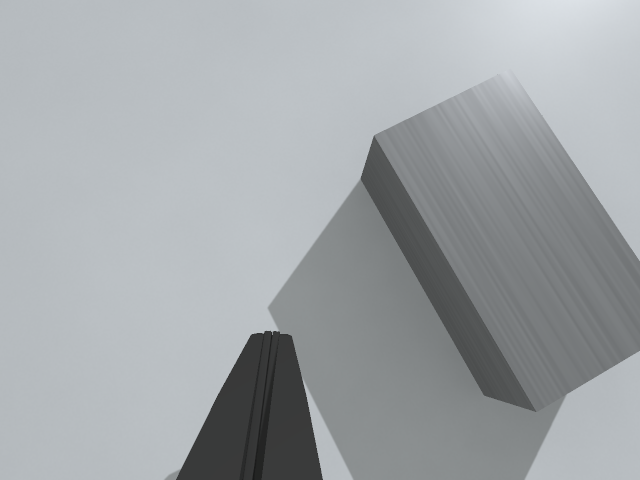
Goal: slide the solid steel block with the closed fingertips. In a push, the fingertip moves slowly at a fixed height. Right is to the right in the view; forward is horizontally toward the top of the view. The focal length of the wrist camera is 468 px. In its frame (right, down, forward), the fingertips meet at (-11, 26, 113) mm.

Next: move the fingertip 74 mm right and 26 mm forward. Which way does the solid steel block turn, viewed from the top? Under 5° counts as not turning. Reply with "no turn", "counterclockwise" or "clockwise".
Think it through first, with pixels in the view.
The push goes from (272, 347) to (564, 243).
In the view, it goes mostly right.
The center of mass is at (496, 240). Projected to the push's height, it's at (510, 233).
The push's line passes below the center of mass.
Pushing right, below the center of mass, turns it counterclockwise.
Answer: counterclockwise
